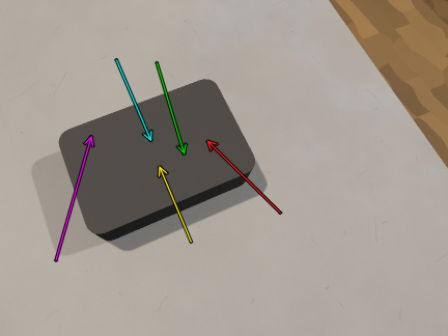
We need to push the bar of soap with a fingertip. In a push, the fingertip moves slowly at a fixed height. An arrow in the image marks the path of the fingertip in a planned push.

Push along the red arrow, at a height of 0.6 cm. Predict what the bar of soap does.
It slides, and turns counterclockwise by about 25° (seen from above).
